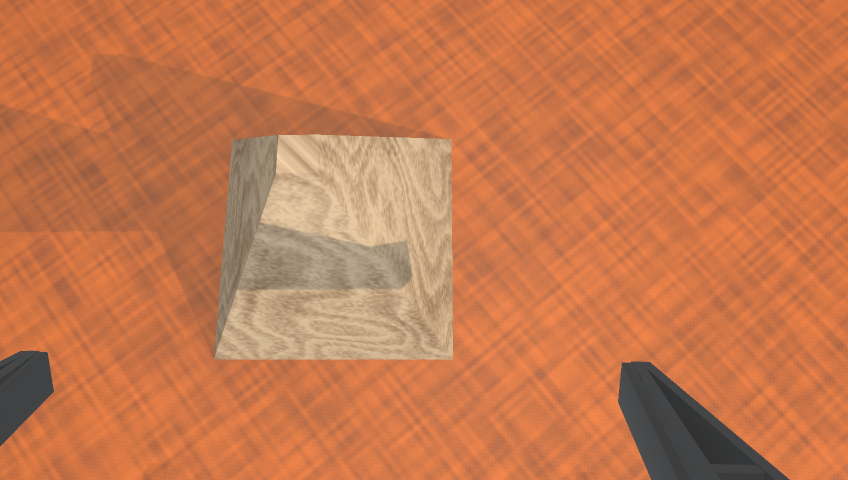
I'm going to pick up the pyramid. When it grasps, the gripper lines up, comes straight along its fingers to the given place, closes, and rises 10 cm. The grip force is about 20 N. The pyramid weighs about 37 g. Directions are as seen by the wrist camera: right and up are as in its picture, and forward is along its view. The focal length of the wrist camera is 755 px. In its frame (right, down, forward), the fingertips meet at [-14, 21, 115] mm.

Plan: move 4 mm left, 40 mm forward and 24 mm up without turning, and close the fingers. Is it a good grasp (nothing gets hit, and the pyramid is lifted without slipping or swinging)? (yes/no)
yes

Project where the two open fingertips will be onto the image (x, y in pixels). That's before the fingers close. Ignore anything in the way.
[129, 221] and [550, 227]
